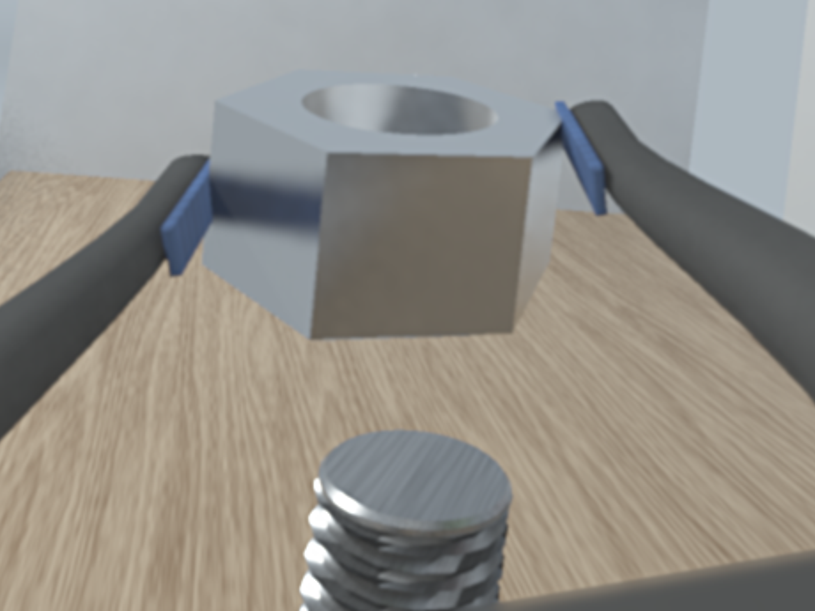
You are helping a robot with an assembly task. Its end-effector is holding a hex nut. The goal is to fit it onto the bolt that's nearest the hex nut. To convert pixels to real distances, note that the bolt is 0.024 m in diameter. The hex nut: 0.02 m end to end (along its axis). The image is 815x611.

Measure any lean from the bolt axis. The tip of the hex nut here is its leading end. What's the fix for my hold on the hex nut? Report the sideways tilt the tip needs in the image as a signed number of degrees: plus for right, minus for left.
-2°

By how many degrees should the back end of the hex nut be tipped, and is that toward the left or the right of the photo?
2°, toward the right.

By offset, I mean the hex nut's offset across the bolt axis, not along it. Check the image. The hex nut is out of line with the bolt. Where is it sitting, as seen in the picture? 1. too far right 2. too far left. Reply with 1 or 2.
2

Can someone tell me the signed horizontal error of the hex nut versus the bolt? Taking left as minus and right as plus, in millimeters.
-7 mm

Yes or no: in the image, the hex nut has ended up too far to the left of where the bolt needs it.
Yes

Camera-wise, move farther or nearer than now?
Nearer

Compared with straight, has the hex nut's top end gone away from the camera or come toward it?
Toward

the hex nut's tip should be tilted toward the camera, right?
yes

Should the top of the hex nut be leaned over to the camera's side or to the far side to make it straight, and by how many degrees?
To the far side, 8 degrees.
